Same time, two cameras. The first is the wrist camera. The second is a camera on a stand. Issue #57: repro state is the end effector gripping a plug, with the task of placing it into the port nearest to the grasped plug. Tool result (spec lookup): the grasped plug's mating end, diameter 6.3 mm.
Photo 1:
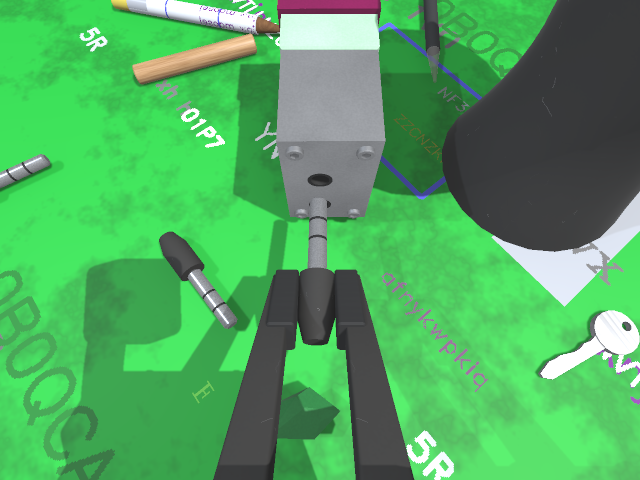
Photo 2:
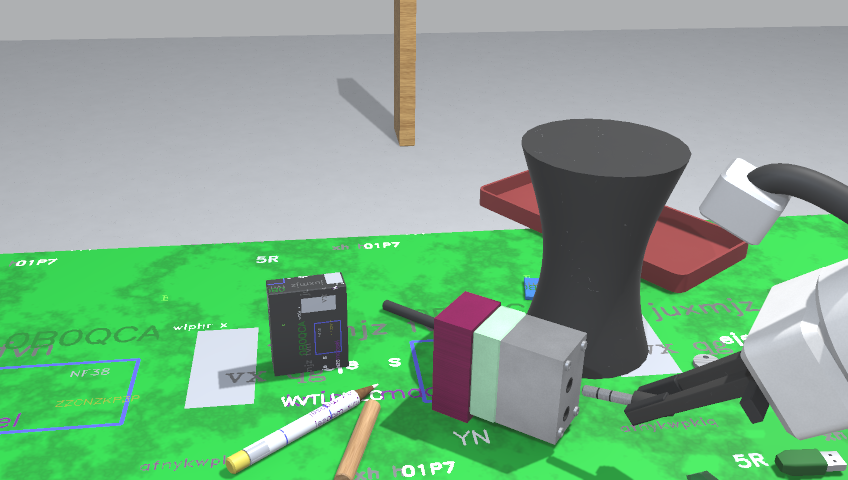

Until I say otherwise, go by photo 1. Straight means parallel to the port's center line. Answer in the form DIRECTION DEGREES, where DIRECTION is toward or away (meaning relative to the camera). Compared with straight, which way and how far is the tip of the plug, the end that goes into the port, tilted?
away 9
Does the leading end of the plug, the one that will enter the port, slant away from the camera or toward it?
away
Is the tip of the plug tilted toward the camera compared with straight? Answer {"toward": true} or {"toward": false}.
{"toward": false}
